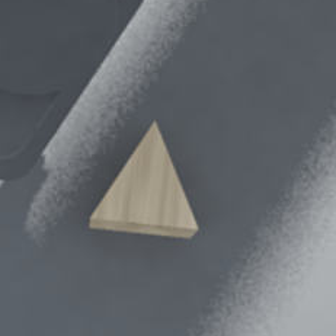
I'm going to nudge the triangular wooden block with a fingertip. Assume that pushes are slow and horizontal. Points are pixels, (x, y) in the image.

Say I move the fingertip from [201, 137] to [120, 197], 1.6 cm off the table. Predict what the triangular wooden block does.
It slides, and turns counterclockwise by about 50° (seen from above).
